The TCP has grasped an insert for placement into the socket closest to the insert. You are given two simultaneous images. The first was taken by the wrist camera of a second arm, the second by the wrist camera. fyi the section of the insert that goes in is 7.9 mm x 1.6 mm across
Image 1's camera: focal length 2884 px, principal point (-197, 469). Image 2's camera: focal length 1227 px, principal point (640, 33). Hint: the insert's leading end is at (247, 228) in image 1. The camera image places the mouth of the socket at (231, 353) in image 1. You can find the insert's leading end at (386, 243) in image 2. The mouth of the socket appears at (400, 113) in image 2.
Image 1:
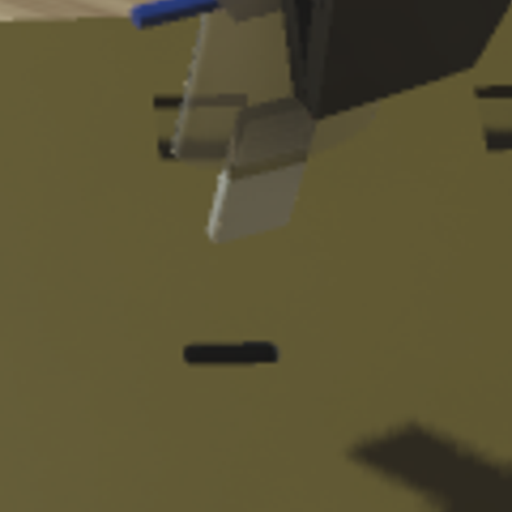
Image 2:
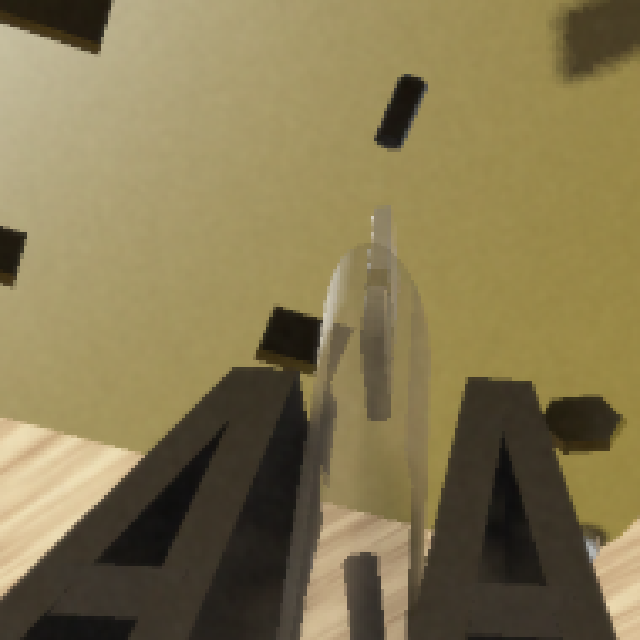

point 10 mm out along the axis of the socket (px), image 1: (237, 279)
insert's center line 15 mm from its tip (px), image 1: (278, 114)
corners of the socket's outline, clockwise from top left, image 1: (185, 345), (275, 343), (277, 361), (186, 364)
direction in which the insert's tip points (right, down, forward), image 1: [-0.06, 0.60, 0.80]
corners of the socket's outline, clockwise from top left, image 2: (402, 74), (427, 82), (398, 150), (374, 142)
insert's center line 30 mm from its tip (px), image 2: (362, 539)
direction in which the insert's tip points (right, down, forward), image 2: [-0.13, -0.46, 0.88]
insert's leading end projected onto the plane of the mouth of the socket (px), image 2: (417, 116)
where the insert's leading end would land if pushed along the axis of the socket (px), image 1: (235, 365)
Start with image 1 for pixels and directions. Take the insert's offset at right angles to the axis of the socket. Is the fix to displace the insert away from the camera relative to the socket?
Yes
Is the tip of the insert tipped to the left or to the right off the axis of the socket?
left
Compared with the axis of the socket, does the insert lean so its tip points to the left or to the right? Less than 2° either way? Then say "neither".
left
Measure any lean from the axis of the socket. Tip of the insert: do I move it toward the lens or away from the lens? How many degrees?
Toward the lens, 4°
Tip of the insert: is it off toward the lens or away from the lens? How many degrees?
Away from the lens, 4°
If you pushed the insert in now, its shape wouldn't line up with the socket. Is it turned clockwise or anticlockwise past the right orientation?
It's turned anticlockwise past it.
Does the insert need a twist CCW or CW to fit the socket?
It needs a 22° twist CW.
